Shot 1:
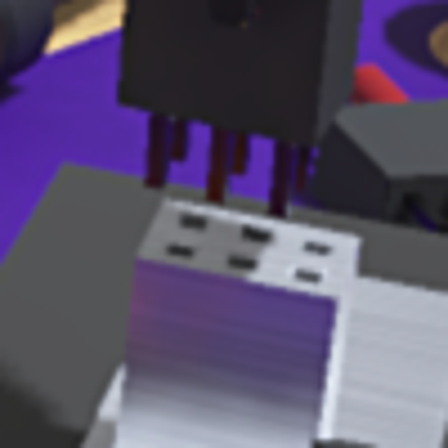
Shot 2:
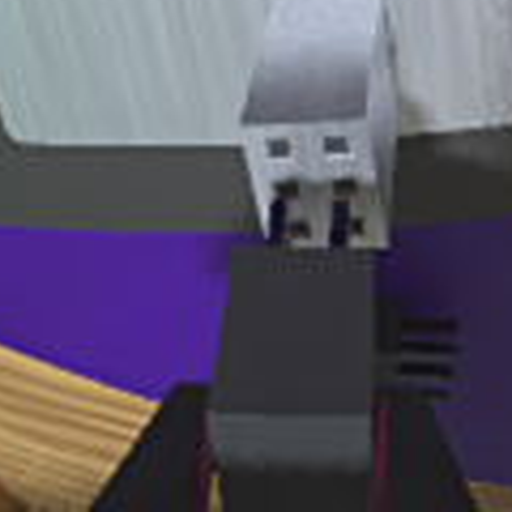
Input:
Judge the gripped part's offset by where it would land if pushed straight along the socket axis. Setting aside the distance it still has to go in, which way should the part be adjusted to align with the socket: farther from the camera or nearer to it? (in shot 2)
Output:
Nearer
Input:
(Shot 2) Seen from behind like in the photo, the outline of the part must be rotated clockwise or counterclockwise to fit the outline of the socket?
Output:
counterclockwise
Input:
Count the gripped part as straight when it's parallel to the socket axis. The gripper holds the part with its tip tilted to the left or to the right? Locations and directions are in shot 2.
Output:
The tip is tilted to the left.
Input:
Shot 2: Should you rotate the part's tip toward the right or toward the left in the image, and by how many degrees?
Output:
Toward the right, 3°
